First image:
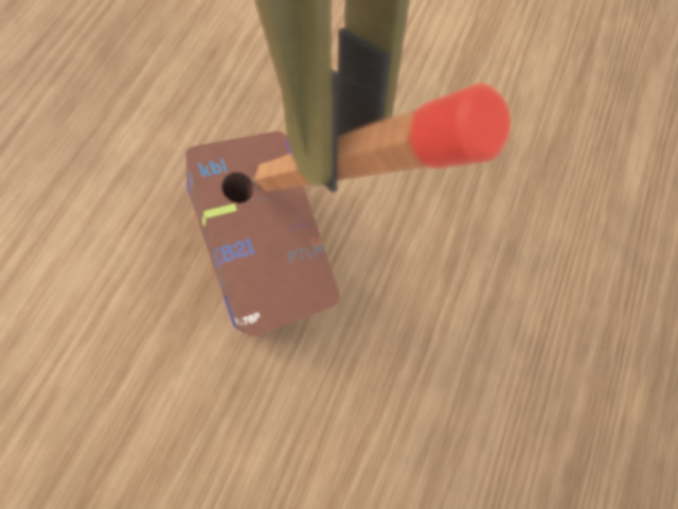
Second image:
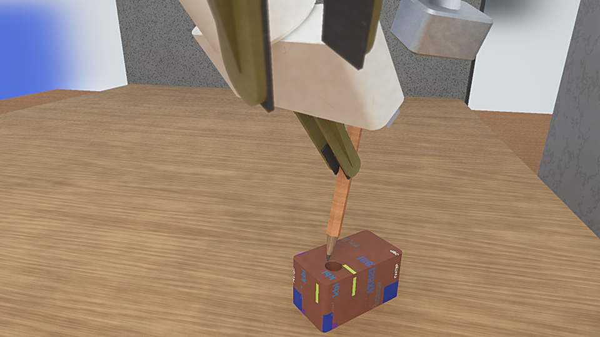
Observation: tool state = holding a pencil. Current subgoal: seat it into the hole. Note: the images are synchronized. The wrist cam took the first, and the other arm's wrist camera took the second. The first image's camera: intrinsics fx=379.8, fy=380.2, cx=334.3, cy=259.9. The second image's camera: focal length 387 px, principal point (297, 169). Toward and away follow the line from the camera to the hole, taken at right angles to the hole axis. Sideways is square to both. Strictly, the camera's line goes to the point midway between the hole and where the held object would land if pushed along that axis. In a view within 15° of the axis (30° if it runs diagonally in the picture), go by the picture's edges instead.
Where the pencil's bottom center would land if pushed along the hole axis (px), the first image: (251, 181)
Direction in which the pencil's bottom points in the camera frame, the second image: [-0.18, 0.97, 0.16]
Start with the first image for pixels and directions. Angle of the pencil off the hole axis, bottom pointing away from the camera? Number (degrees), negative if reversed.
9
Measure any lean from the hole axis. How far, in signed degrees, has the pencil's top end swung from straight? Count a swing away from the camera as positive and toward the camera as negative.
-9°
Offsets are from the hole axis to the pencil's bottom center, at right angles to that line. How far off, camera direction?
4.6 mm too far from the camera.
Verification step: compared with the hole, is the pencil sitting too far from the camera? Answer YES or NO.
YES
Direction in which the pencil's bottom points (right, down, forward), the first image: [-0.47, -0.11, 0.87]
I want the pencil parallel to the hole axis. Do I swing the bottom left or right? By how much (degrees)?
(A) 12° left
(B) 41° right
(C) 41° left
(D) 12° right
D
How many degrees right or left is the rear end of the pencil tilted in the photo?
12° right.
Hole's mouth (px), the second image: (333, 265)
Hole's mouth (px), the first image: (238, 187)
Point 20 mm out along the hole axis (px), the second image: (334, 241)
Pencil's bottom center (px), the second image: (327, 261)
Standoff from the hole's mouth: 1.1 mm
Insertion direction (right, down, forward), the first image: [-0.35, 0.11, 0.93]
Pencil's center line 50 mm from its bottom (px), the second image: (341, 195)
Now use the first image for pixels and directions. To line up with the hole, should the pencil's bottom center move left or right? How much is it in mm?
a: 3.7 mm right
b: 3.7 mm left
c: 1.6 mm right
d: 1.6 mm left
b
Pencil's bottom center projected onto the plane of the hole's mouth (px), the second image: (327, 262)
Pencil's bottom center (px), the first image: (252, 181)
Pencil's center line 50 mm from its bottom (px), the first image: (303, 168)
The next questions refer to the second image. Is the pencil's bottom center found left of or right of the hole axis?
Left
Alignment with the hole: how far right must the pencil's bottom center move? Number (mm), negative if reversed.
4.5
